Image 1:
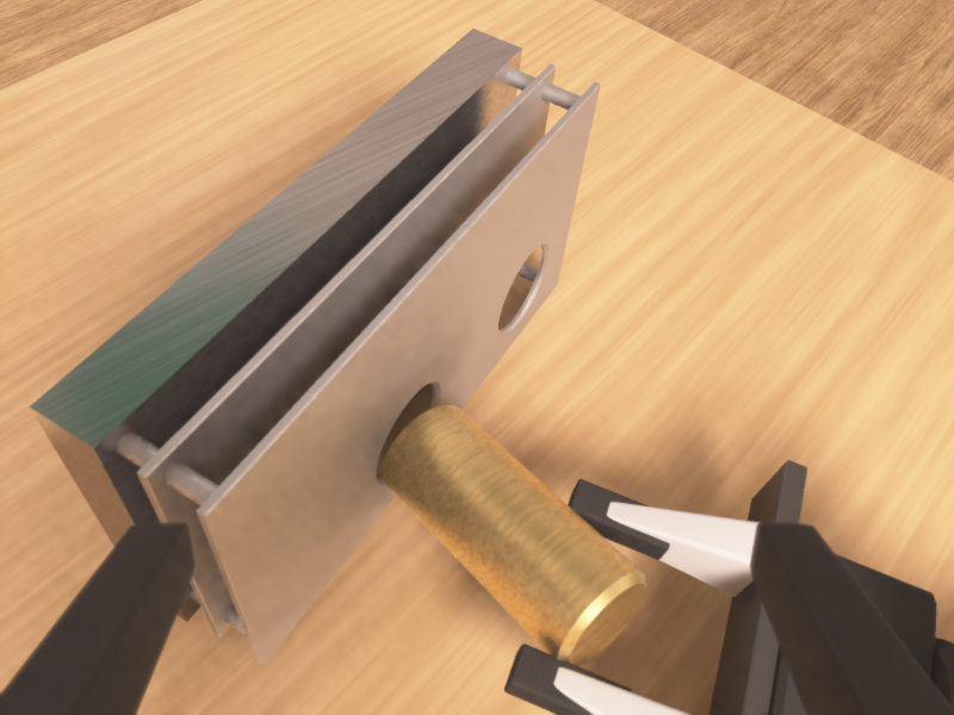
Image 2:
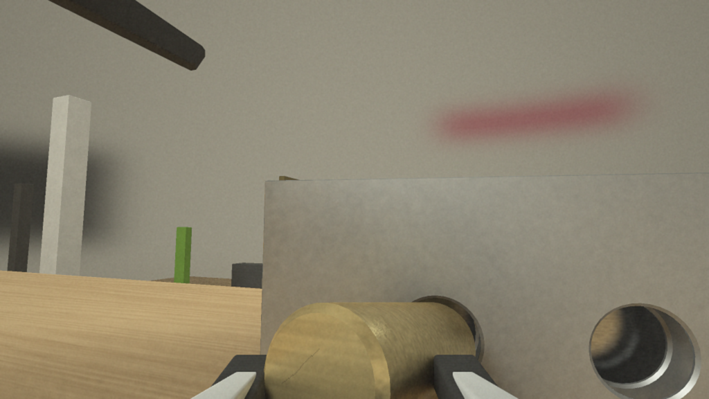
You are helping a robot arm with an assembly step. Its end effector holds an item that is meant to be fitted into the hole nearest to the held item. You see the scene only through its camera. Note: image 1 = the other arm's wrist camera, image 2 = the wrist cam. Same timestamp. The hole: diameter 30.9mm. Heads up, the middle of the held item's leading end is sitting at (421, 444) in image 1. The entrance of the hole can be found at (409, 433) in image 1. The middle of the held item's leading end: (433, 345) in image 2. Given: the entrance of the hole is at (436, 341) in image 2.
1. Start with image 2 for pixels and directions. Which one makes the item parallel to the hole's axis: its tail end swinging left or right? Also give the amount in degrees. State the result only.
right, 18 deg
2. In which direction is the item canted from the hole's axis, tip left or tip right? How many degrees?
right, 18 deg
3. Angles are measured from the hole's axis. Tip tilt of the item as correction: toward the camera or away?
As correction, the tip should be tilted 10° toward the camera.
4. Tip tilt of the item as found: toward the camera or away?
As found, the tip is tilted 10° away from the camera.
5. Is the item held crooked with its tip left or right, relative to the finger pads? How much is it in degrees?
right, 29 deg
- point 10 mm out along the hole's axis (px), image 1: (439, 450)
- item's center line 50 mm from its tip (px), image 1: (542, 562)
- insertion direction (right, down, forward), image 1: [-0.85, -0.45, 0.26]
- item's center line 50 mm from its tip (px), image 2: (369, 365)
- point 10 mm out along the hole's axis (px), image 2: (437, 349)
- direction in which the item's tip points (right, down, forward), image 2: [0.49, 0.23, 0.84]
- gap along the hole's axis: 4.6 mm
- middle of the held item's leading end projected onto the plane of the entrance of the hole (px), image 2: (433, 342)
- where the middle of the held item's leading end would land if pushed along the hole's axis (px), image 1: (407, 436)
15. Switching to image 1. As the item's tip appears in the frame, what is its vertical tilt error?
Tip tilted up
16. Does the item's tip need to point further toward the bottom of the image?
Yes
